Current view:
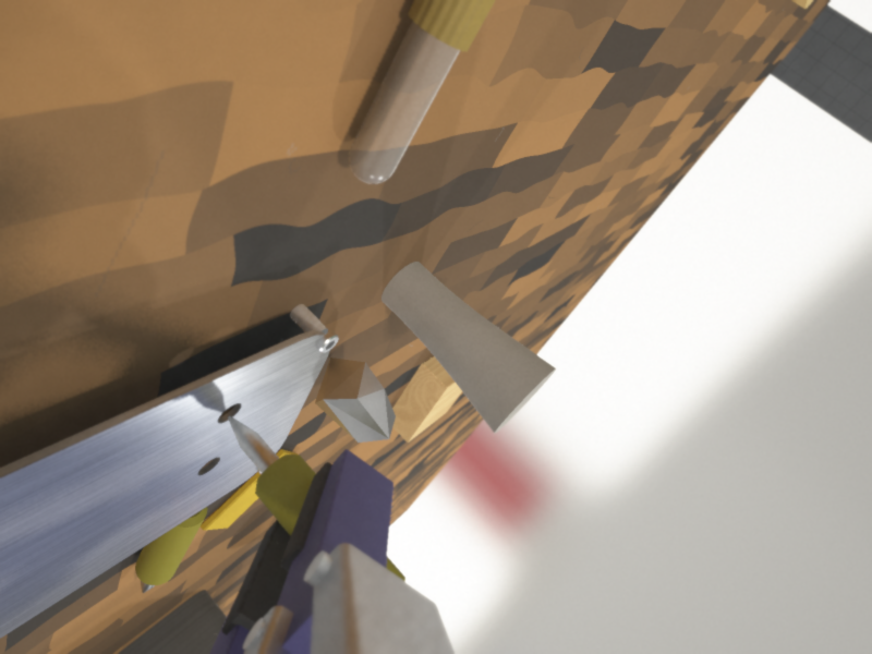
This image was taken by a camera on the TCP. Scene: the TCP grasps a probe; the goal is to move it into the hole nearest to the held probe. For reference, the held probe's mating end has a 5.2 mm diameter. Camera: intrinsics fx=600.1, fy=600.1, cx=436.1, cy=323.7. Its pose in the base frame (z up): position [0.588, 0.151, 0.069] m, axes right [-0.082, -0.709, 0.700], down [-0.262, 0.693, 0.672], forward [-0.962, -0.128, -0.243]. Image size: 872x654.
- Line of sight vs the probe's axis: 72.5 degrees
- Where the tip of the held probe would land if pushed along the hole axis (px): [226, 413]
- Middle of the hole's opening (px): [229, 413]
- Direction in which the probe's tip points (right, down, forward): [-0.69, -0.70, 0.19]
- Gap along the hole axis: 1.1 mm
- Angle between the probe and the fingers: 67.9 degrees
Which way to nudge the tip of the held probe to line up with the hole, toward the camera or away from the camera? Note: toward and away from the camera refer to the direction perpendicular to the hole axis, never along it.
Away
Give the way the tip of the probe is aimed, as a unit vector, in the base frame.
[0.06, -0.02, -1.00]
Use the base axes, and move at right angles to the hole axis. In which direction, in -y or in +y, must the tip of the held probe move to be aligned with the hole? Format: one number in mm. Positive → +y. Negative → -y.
-0.3
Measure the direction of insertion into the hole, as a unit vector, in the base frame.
[0.00, 0.00, -1.00]
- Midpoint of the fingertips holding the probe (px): [324, 517]
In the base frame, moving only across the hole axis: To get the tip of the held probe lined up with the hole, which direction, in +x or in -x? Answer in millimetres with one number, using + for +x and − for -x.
-1.4
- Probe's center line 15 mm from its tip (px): [267, 462]
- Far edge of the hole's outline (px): [232, 417]
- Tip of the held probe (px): [229, 416]
